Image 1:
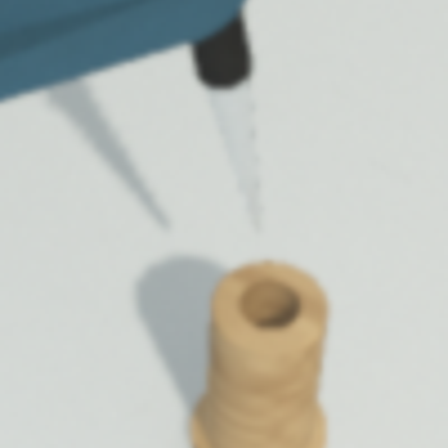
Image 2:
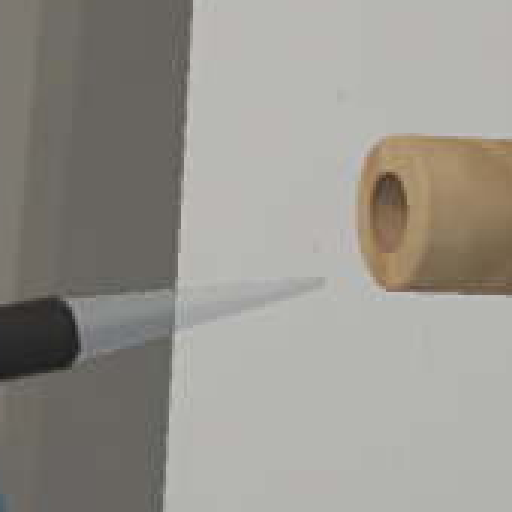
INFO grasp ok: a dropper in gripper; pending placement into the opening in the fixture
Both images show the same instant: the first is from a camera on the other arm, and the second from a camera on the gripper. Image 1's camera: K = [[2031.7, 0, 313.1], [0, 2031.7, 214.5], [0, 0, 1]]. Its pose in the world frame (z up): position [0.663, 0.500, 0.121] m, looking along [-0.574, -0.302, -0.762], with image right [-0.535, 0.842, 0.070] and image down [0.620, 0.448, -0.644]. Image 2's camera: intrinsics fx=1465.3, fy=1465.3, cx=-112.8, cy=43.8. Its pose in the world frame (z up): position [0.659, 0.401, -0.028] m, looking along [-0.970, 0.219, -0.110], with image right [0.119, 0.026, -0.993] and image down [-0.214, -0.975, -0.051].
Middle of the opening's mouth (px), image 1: (270, 305)
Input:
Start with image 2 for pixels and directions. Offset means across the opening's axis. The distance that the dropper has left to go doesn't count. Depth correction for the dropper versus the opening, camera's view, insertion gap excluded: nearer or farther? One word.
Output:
nearer
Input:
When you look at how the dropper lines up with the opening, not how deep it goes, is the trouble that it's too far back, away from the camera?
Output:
Yes
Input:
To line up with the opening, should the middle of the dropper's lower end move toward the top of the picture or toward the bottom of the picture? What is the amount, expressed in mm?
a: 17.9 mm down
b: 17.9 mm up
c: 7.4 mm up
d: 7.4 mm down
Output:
c
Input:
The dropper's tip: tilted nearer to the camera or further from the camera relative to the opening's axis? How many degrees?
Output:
Further, 3 deg
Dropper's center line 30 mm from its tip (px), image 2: (51, 334)
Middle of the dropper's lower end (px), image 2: (323, 281)
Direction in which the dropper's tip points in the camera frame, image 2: [0.97, -0.15, 0.19]
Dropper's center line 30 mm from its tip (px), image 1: (223, 63)
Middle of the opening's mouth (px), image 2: (388, 212)
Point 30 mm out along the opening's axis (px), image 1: (283, 156)
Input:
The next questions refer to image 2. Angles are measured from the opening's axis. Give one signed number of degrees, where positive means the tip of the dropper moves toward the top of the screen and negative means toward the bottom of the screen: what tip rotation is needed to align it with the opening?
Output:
-12
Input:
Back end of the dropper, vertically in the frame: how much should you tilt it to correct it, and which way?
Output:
12°, up
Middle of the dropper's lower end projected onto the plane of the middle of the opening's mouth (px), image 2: (361, 283)
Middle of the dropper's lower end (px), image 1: (258, 230)
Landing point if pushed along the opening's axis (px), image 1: (257, 249)
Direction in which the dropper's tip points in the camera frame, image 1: [0.13, 0.70, 0.70]
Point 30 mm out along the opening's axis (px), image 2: (100, 200)
